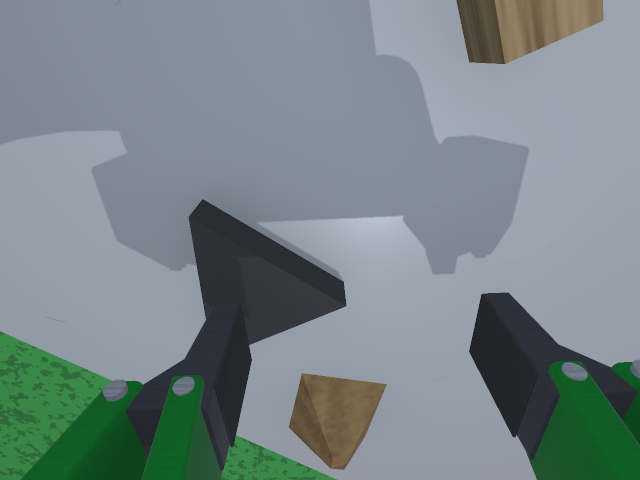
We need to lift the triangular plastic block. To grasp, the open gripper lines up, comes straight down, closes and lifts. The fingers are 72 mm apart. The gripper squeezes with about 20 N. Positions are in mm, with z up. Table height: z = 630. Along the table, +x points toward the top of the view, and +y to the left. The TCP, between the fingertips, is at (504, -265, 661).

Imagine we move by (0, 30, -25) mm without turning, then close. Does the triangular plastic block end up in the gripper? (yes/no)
yes

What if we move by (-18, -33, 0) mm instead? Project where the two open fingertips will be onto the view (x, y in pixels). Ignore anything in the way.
(348, 371) and (560, 363)

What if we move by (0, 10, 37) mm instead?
(170, 452) and (496, 440)
